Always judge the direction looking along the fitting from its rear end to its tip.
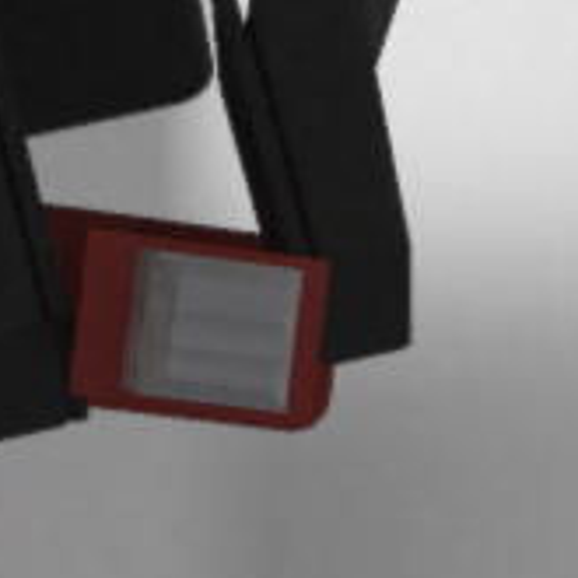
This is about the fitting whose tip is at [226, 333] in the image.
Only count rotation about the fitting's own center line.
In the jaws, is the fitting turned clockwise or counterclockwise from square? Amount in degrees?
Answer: Counterclockwise, 20°
